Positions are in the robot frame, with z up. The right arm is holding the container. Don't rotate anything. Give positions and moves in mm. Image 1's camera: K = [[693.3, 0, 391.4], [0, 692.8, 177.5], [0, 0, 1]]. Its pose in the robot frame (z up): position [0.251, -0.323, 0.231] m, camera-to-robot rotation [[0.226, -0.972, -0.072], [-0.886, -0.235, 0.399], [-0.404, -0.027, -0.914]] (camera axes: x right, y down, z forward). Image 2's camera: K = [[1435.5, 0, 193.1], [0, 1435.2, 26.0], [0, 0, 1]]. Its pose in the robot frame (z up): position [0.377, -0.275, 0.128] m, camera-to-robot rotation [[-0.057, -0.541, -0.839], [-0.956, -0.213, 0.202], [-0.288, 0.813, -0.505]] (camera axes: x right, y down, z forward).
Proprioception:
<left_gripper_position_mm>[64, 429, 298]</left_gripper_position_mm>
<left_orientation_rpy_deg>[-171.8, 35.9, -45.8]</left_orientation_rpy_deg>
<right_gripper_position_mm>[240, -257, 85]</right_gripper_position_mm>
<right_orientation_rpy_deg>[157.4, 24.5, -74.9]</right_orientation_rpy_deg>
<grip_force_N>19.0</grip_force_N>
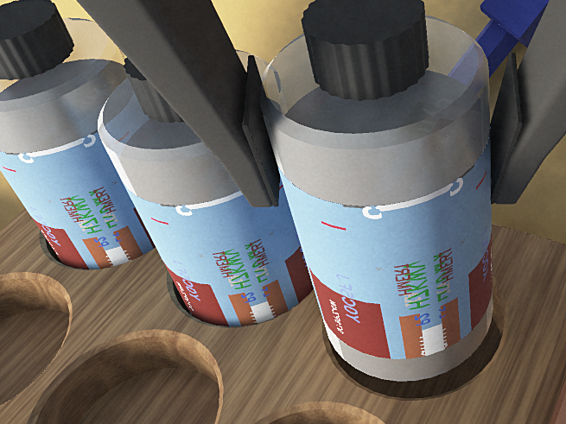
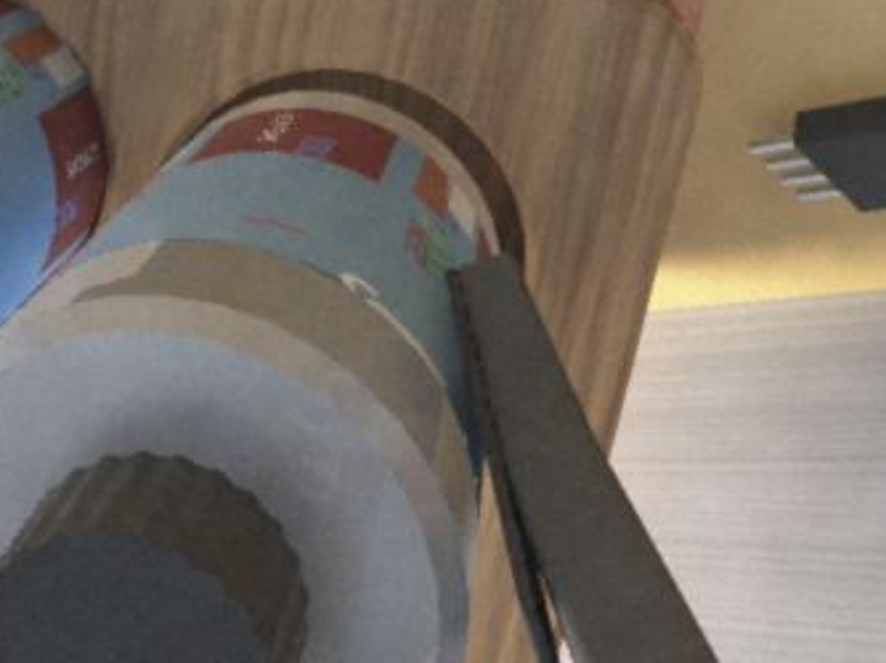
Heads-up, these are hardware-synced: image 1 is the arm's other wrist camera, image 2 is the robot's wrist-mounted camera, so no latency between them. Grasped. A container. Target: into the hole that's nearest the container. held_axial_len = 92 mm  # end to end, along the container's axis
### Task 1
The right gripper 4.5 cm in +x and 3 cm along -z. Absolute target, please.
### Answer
[285, -257, 55]
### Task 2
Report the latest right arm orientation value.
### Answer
[157.4, 24.5, -74.9]
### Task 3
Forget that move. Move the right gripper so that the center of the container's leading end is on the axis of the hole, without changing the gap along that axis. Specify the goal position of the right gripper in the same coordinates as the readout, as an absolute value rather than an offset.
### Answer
[240, -258, 85]
